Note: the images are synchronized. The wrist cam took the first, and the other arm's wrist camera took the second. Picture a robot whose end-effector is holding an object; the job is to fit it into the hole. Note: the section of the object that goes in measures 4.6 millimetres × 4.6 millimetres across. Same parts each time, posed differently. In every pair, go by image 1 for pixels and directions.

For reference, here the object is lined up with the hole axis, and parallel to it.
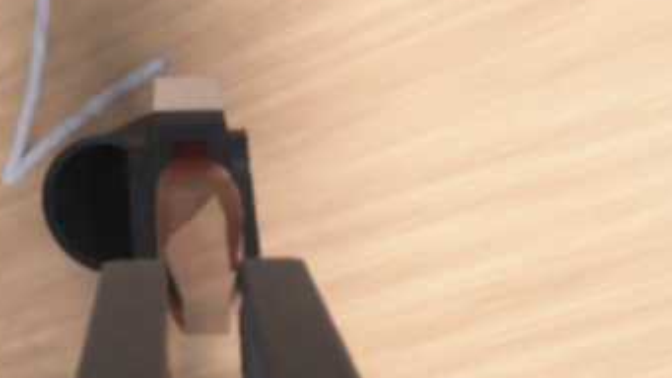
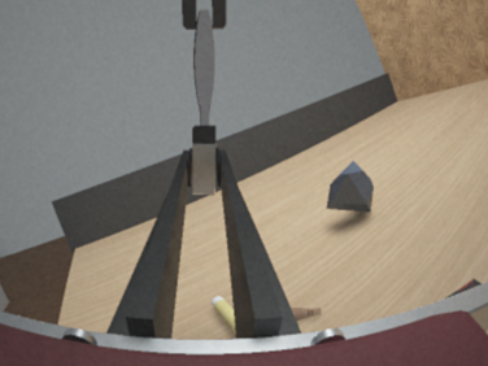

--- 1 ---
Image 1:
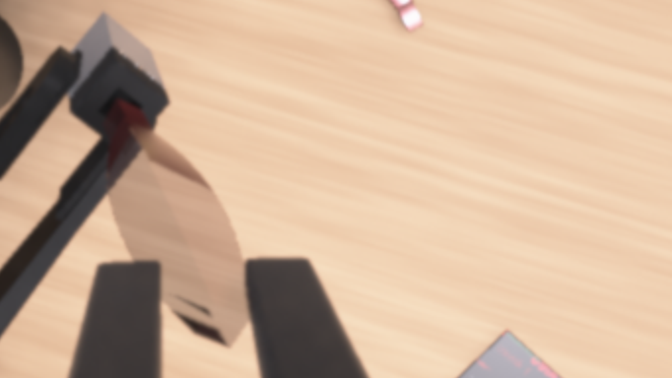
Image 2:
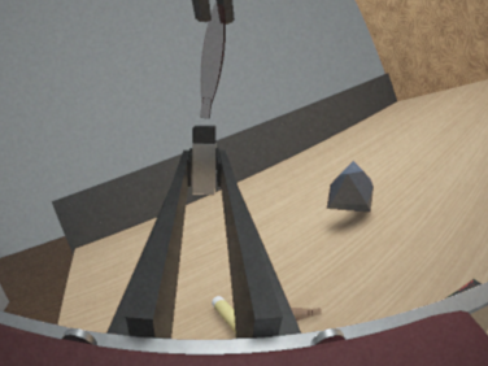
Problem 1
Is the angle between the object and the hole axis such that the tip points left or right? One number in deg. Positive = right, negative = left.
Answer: -5.1
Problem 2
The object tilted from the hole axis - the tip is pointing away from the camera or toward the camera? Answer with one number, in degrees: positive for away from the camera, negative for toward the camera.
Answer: -5.2
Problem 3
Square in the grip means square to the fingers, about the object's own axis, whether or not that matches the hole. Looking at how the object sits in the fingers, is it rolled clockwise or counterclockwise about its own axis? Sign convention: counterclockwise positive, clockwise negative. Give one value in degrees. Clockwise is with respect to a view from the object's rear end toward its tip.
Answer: -32.6
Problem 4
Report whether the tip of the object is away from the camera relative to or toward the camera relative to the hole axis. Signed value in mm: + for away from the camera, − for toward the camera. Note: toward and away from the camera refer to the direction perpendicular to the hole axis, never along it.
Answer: 0.1
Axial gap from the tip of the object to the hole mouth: 4.0 mm

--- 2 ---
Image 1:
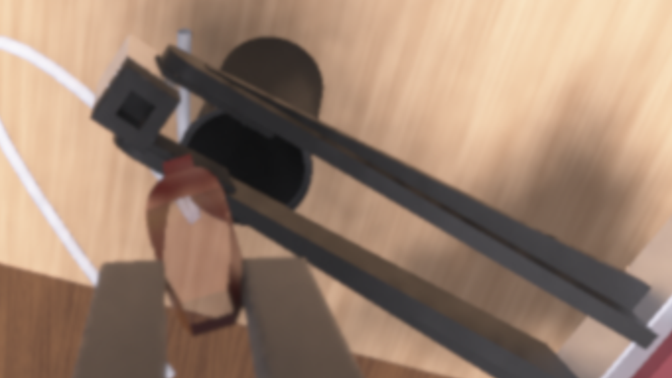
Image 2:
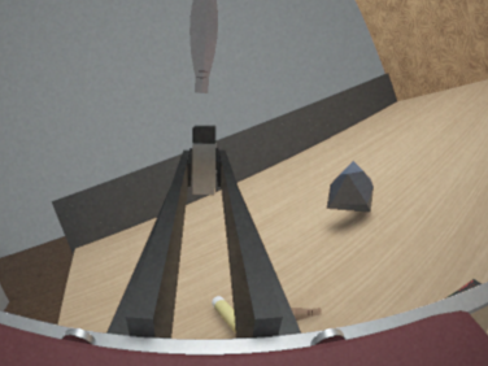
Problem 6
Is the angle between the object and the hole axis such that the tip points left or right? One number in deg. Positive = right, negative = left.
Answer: -1.2
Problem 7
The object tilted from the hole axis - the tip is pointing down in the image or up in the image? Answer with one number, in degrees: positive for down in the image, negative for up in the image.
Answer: 1.8
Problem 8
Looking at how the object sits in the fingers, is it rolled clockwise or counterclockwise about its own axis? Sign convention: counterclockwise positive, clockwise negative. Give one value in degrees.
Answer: 15.7
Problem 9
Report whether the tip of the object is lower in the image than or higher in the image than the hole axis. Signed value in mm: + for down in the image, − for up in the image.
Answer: 6.2
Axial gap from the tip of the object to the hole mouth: 16.4 mm

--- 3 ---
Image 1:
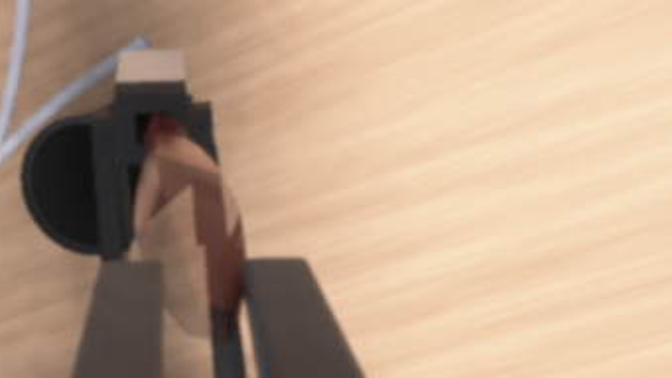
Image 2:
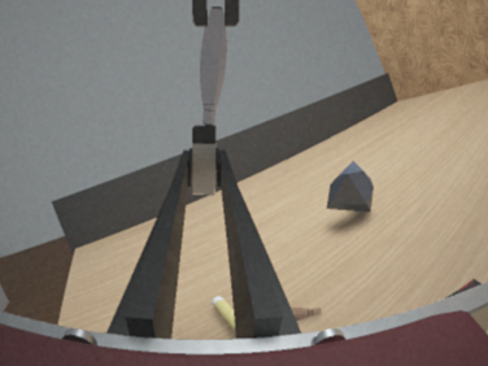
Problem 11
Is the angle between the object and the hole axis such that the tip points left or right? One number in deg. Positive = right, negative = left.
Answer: -4.8
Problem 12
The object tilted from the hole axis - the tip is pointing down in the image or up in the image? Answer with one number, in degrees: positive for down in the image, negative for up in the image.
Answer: -4.8
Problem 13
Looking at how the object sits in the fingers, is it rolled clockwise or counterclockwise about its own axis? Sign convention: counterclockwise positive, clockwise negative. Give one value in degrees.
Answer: -21.5
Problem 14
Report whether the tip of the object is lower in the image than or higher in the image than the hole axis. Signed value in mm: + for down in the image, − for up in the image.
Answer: 0.0
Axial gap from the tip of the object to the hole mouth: 0.8 mm

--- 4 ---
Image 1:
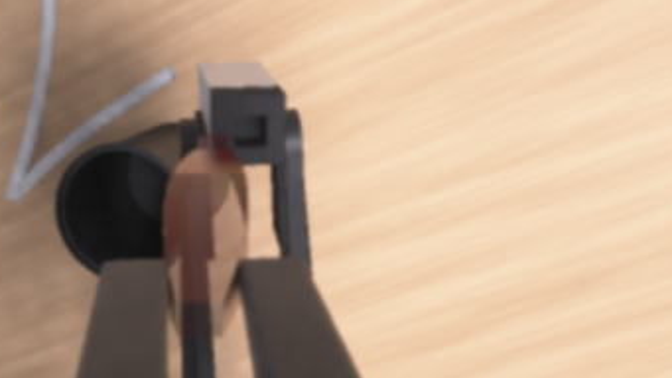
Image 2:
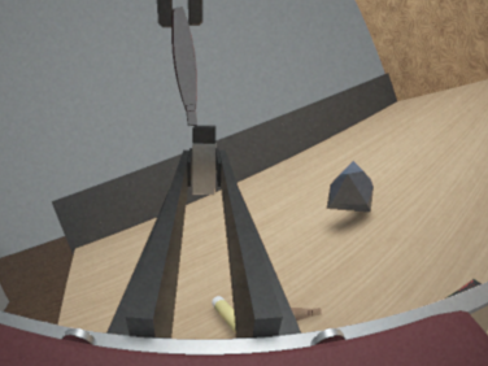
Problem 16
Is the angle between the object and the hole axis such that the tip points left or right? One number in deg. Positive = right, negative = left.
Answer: 6.3
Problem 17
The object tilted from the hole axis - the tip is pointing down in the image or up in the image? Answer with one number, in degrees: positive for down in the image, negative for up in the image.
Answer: -4.3
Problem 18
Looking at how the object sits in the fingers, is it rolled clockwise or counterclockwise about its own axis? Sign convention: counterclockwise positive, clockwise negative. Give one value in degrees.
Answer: 0.1
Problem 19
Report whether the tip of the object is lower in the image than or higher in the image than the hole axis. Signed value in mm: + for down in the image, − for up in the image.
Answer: 2.4
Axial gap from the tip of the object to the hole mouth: 0.6 mm

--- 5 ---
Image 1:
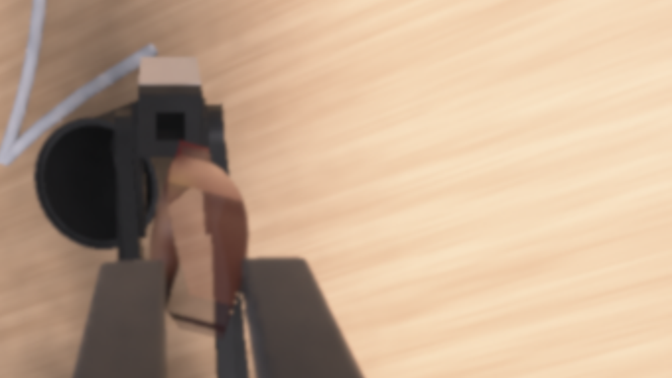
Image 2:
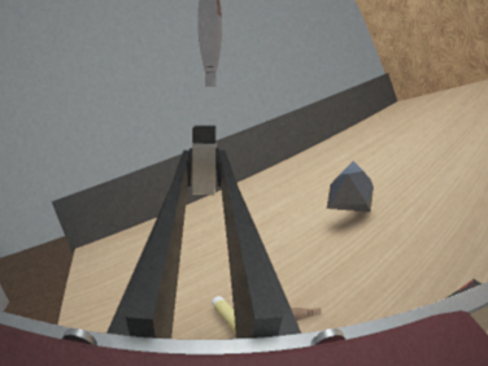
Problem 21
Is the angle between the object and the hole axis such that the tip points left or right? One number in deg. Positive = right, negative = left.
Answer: 0.0
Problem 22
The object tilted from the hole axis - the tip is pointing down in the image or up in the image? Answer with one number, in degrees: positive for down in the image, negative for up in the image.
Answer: 0.0
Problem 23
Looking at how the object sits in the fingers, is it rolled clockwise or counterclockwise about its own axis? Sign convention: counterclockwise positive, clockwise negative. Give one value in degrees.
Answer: -16.7
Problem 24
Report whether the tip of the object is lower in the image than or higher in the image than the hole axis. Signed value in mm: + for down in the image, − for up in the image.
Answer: 0.0
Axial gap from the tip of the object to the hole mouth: 20.0 mm
